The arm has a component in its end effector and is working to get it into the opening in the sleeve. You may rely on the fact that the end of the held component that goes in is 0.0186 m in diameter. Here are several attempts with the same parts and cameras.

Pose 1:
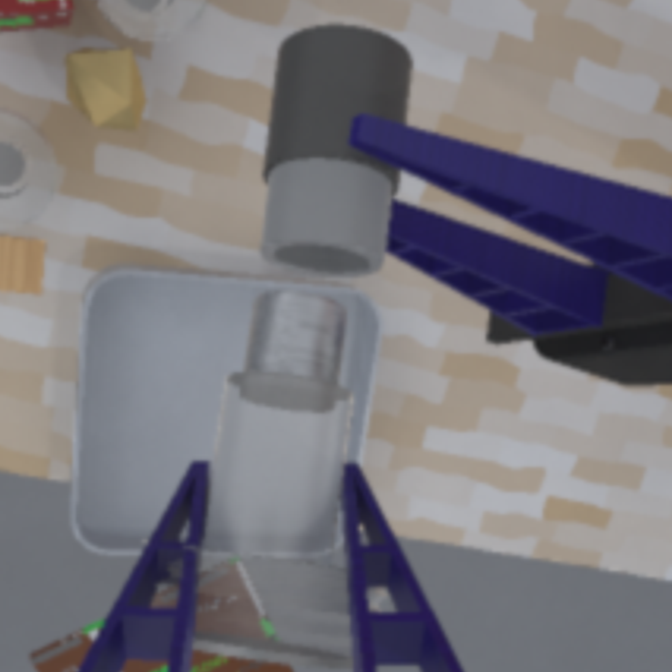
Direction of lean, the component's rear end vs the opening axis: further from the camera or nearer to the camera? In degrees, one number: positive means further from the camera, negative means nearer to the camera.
-2.4
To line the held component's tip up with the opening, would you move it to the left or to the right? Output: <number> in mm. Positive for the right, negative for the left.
3.0
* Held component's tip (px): x=301, y=305
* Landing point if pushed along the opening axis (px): x=310, y=230

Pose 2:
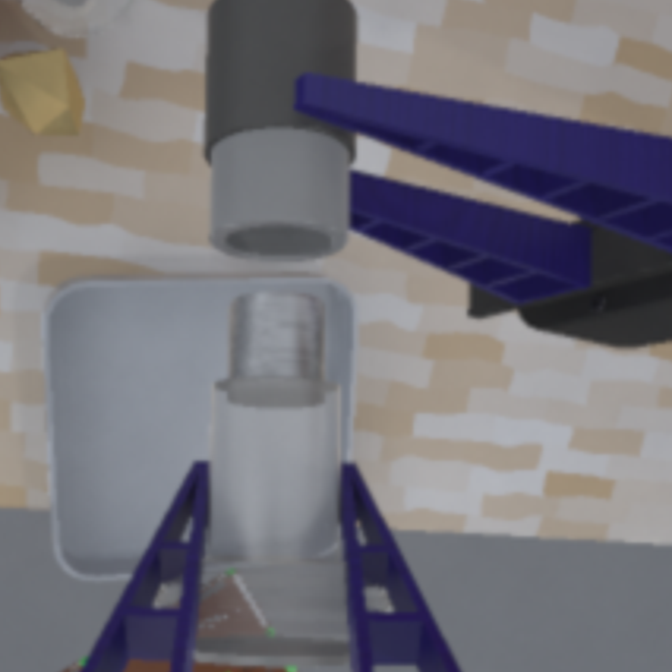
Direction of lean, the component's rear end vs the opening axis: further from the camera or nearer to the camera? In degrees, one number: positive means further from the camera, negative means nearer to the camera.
-0.2
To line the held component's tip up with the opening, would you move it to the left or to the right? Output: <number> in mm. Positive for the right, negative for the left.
0.0
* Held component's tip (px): x=277, y=302
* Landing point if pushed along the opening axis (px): x=278, y=243

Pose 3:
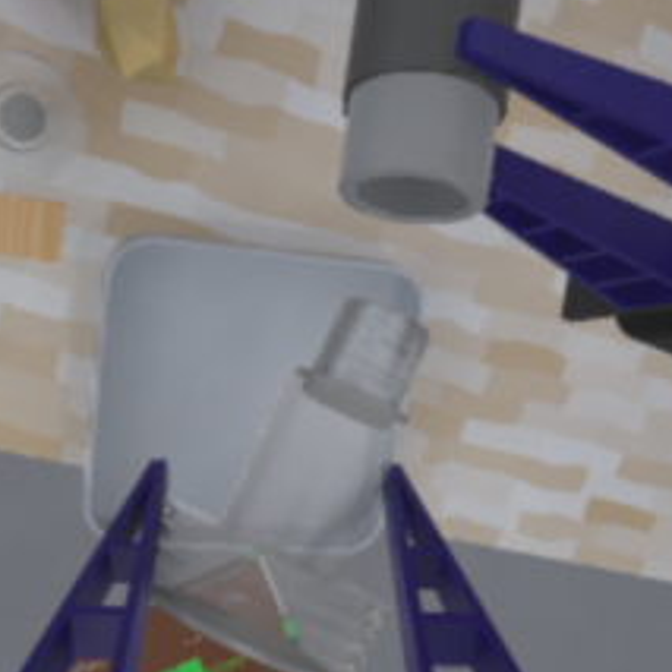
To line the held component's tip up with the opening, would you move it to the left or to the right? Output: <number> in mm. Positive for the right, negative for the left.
1.0
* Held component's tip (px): x=387, y=319
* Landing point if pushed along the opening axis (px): x=402, y=219
